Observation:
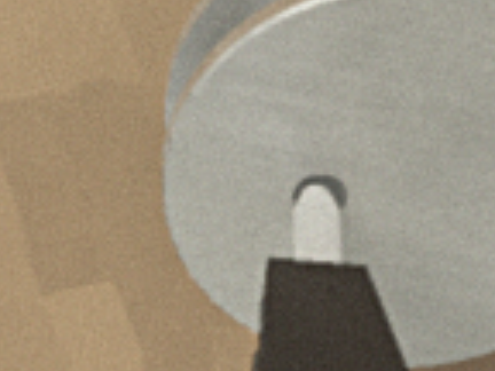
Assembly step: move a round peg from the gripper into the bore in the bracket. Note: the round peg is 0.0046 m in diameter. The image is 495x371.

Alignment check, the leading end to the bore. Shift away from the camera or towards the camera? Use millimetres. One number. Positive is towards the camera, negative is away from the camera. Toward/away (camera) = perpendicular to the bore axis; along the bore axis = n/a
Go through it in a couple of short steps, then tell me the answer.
Leading end at (315, 196), bore at (320, 196)
Gap along the axis ≈ 1.8 mm
Pushed straight in, it lands at (314, 184)
Its miss has a component of 11.7 px towards the camera
Scale that way ≈ 7.46 px/mm
Offset = 11.7 / 7.46 = 1.6 mm
=> -1.6
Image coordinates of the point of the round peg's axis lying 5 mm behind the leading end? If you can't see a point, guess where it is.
(317, 227)
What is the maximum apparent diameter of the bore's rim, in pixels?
55 px
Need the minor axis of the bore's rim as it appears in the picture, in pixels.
43 px
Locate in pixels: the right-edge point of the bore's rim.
(348, 194)
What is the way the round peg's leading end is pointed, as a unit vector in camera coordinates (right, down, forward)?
[0.00, -0.40, 0.92]
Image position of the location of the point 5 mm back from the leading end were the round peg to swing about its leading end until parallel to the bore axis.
(318, 230)
